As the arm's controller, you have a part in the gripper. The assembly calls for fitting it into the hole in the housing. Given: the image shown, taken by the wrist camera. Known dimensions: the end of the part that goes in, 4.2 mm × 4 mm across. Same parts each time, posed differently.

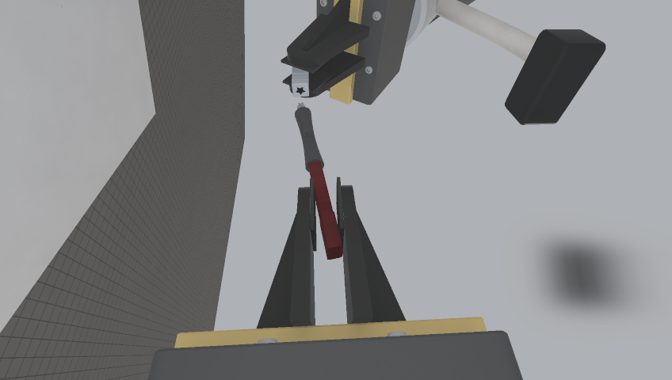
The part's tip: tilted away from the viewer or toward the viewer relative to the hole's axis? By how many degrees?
Away, 1°

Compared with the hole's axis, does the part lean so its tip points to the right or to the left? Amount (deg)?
Left, 9°

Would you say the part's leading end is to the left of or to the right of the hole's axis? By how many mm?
Right, 0.3 mm
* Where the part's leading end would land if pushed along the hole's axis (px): (300, 96)
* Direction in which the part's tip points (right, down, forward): [-0.21, -0.81, 0.55]

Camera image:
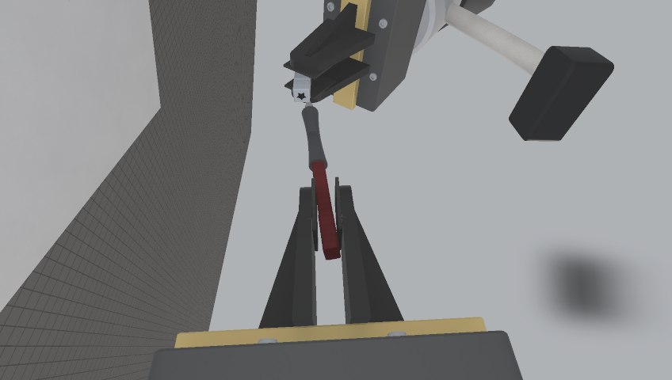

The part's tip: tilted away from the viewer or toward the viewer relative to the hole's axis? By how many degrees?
Away, 1°

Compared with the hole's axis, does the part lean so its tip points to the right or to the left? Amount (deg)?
Left, 8°

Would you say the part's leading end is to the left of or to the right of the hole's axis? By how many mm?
Right, 4.0 mm
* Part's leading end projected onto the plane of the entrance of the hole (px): (308, 99)
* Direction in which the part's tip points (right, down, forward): [-0.15, -0.82, 0.56]

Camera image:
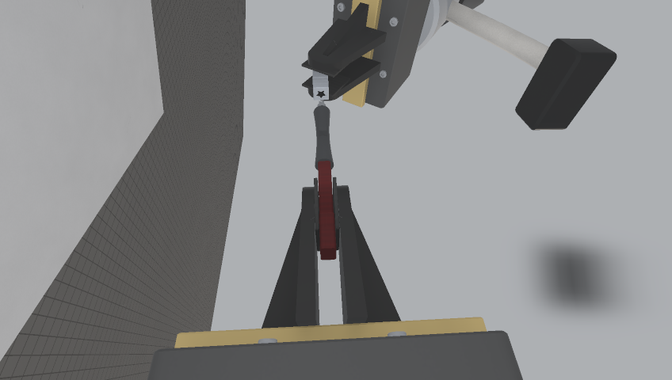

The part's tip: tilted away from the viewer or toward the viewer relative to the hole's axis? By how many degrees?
0°

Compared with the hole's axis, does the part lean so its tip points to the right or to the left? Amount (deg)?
0°

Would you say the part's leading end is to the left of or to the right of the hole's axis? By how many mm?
0.0 mm
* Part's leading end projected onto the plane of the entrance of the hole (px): (321, 94)
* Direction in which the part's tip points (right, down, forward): [-0.05, -0.82, 0.56]

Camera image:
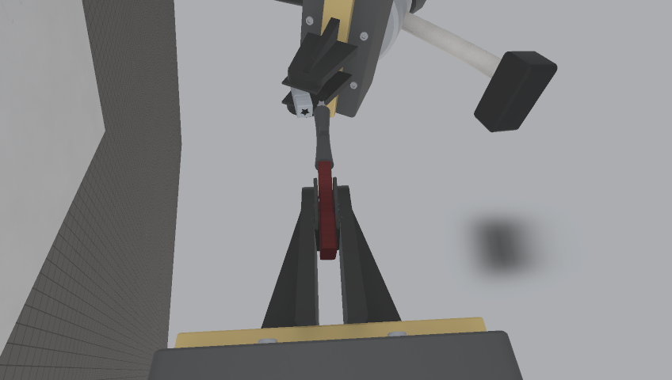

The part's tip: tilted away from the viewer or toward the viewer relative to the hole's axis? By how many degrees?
Away, 3°

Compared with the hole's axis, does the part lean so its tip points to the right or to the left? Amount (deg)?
Right, 10°

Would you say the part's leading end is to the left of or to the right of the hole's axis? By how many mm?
Right, 9.5 mm
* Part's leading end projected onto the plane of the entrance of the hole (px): (321, 102)
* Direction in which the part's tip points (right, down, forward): [-0.05, -0.82, 0.56]

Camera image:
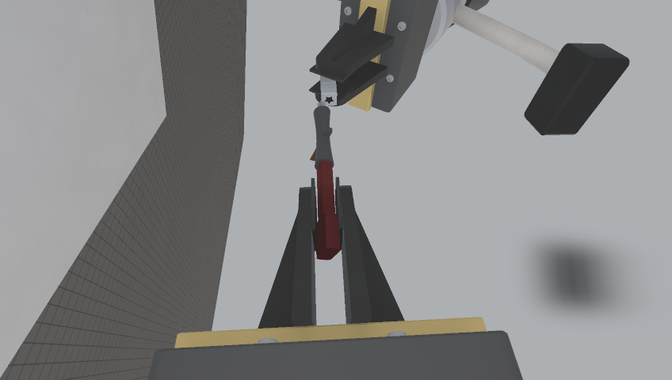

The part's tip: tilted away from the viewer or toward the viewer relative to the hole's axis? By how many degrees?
0°

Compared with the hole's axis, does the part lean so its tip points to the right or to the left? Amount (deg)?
0°

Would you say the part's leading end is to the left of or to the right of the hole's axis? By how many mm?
Left, 4.1 mm
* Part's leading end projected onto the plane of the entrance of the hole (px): (321, 99)
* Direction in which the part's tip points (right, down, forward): [-0.05, -0.82, 0.56]

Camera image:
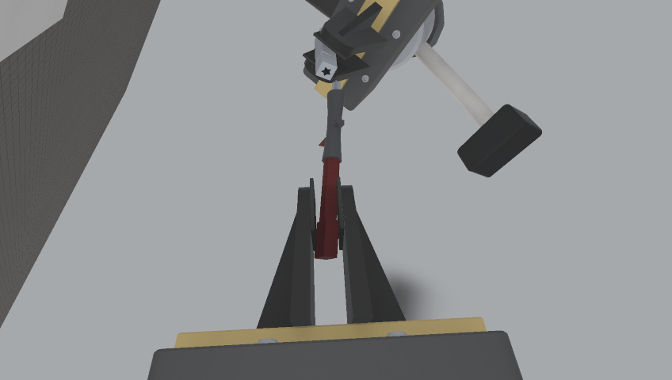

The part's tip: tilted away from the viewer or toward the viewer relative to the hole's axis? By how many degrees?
Toward, 14°

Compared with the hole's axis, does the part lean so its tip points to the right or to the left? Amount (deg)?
Right, 7°

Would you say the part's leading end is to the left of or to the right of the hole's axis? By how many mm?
Right, 4.7 mm
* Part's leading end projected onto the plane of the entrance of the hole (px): (335, 70)
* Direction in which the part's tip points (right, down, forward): [0.06, -0.94, 0.33]
